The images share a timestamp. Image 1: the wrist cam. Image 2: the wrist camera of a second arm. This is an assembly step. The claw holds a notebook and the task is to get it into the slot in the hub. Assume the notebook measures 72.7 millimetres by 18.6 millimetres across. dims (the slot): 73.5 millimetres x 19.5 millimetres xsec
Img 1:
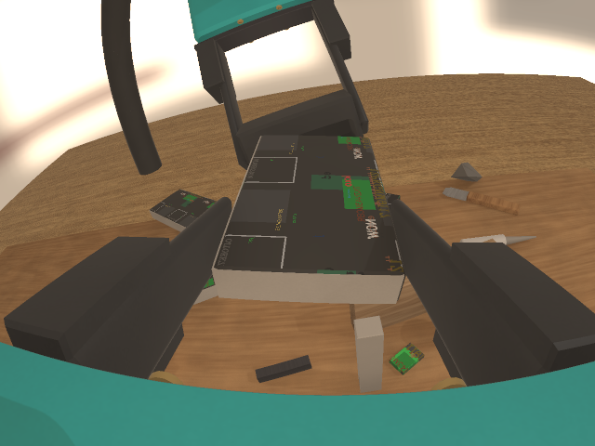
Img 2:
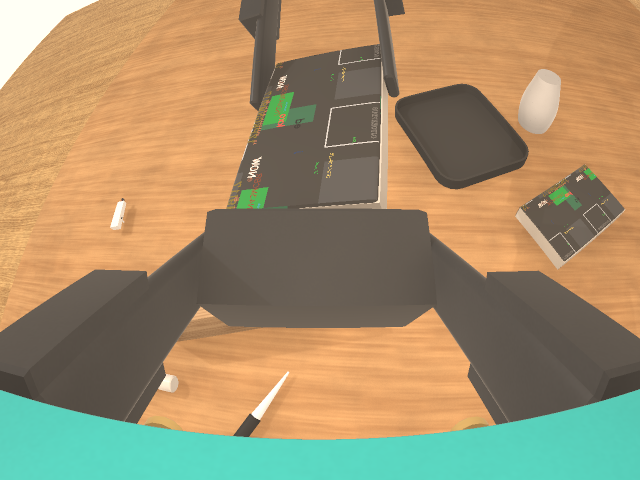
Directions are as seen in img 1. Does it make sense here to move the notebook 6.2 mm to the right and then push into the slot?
No. That move goes the wrong way. Swing the notebook's back end 6° to the right and 7° nearer to the camera, pivoting on its tip. Turn it 19° anticlockwise, as seen from its back end. Shift the notebook 6.2 mm to the left. Then push it straight in.
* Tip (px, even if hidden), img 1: (315, 147)
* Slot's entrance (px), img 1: (305, 146)
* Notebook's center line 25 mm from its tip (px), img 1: (314, 165)
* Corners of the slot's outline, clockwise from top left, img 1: (250, 151), (352, 117), (360, 143), (261, 176)
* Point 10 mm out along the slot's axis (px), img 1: (306, 151)
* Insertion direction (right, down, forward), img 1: [-0.02, -0.51, 0.86]
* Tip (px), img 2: (301, 219)
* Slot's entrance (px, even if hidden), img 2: (315, 231)
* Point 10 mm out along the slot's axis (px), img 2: (315, 210)
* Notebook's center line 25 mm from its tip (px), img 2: (309, 175)
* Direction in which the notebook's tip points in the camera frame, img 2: [-0.13, 0.88, -0.46]
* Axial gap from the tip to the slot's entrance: 6.2 mm
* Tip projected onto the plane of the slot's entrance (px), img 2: (300, 232)
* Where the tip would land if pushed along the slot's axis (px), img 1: (314, 145)
